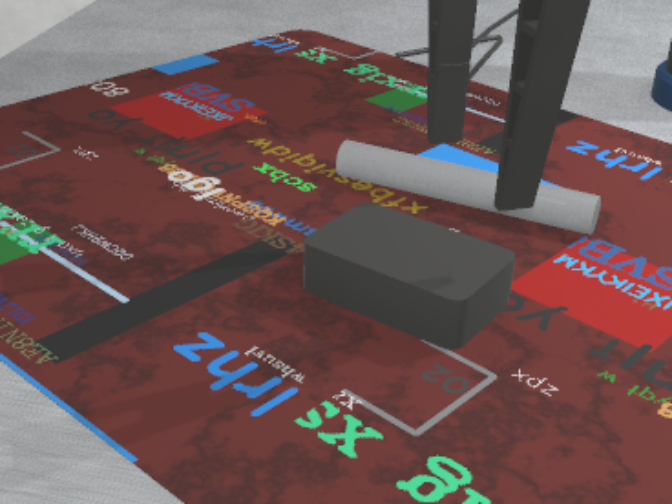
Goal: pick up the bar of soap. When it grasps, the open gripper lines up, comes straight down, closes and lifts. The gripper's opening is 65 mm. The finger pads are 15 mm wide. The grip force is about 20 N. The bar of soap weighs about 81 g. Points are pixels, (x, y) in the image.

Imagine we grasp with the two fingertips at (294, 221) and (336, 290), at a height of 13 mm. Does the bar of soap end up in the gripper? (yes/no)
no
